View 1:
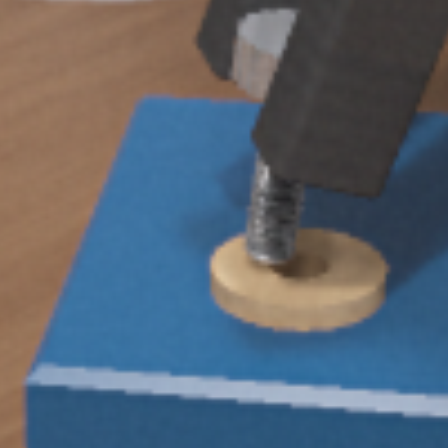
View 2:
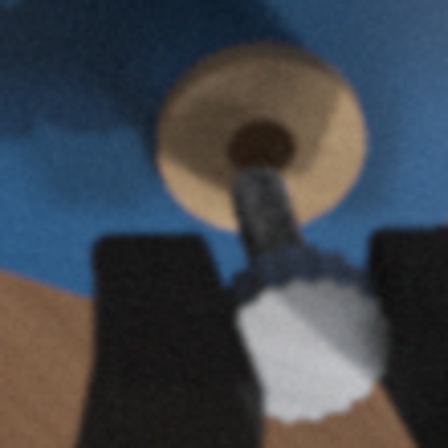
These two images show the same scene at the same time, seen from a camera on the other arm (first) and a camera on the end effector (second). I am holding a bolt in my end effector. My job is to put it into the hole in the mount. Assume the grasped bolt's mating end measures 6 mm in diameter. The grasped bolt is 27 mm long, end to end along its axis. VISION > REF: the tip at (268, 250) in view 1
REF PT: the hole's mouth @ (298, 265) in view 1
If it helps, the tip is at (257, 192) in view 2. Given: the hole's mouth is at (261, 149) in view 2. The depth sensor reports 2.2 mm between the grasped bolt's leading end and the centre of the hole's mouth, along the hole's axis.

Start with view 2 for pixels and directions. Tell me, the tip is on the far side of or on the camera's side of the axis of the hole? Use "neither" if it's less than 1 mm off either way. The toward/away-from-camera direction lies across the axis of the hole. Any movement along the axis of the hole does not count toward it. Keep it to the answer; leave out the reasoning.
far side
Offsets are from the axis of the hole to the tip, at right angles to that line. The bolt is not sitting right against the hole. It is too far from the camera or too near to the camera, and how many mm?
Too far from the camera, by 3.5 mm.
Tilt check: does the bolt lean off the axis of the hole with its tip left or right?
left
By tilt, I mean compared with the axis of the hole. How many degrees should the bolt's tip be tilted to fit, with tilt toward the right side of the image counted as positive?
5°
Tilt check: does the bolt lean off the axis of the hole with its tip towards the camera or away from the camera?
away
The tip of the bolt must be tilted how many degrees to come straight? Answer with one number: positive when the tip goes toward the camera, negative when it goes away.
+5°
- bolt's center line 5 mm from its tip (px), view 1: (274, 212)
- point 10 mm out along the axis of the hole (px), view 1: (302, 186)
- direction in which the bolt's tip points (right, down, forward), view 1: [-0.10, 0.85, 0.51]
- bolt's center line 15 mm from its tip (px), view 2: (282, 275)
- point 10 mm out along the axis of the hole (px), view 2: (269, 209)
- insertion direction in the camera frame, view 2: [-0.02, -0.61, 0.79]
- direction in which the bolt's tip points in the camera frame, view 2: [-0.10, -0.53, 0.84]
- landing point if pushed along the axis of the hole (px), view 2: (256, 179)
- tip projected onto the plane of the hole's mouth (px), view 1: (267, 267)
